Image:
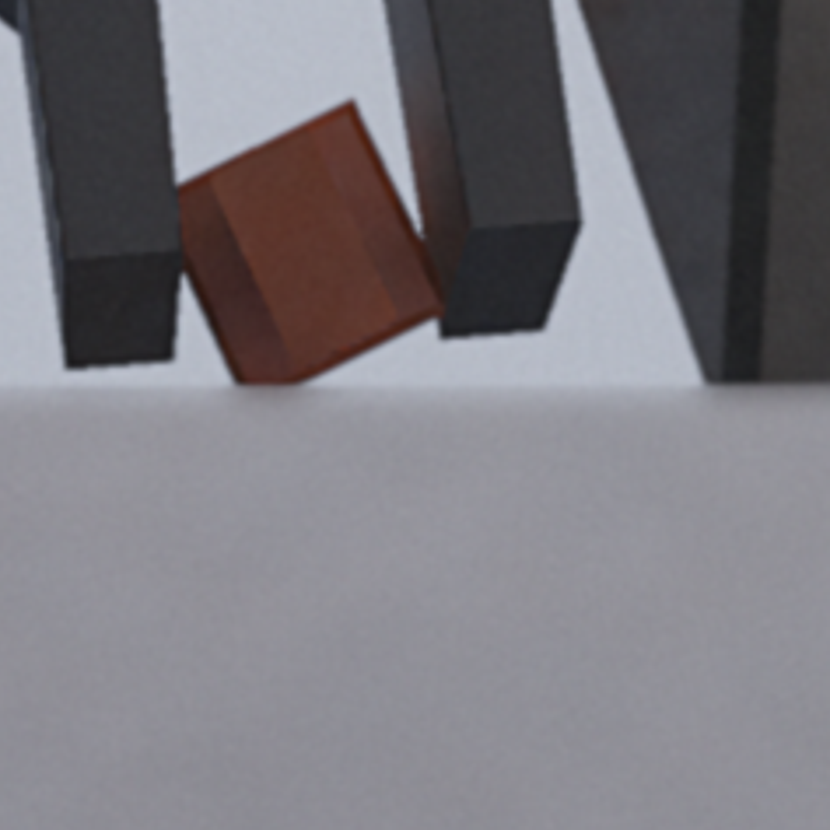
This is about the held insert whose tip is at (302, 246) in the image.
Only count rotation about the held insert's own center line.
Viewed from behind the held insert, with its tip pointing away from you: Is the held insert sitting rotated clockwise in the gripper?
yes
